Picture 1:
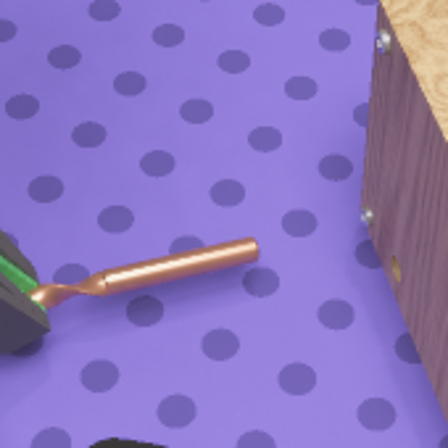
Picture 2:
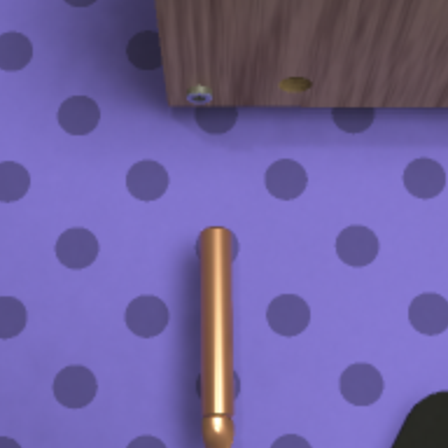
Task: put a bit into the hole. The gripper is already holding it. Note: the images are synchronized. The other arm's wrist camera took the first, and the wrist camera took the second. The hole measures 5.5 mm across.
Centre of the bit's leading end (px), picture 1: (256, 248)
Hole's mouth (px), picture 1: (396, 269)
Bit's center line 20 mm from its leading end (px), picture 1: (156, 271)
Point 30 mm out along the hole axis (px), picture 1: (247, 304)
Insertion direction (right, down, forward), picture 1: [0.95, -0.23, 0.21]
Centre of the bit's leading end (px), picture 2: (215, 230)
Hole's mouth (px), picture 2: (295, 84)
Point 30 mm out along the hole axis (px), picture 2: (296, 263)
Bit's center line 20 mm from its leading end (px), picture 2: (217, 353)
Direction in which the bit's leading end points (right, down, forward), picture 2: [-0.01, -0.98, 0.18]
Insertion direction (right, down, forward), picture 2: [0.01, -0.99, 0.15]
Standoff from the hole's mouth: 24.5 mm
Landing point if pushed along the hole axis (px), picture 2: (216, 85)
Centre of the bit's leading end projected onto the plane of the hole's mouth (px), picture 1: (375, 220)
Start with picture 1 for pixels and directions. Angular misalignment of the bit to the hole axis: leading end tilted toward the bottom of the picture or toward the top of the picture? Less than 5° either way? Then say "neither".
neither
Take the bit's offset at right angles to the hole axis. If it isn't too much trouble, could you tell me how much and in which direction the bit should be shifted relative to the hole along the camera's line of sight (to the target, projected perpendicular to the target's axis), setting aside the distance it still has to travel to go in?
7.7 mm toward the camera
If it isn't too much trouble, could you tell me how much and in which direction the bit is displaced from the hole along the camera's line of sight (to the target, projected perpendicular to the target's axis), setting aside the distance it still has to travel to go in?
7.7 mm away from the camera
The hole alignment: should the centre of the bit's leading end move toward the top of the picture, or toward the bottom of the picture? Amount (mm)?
Down, 10.2 mm
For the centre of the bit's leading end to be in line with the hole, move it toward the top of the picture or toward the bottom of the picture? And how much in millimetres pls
Down, 10.2 mm
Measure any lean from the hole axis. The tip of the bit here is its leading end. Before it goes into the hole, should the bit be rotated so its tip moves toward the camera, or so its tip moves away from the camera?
It should be rotated so its tip moves toward the camera.
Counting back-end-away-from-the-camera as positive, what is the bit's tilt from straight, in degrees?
-2.1 degrees
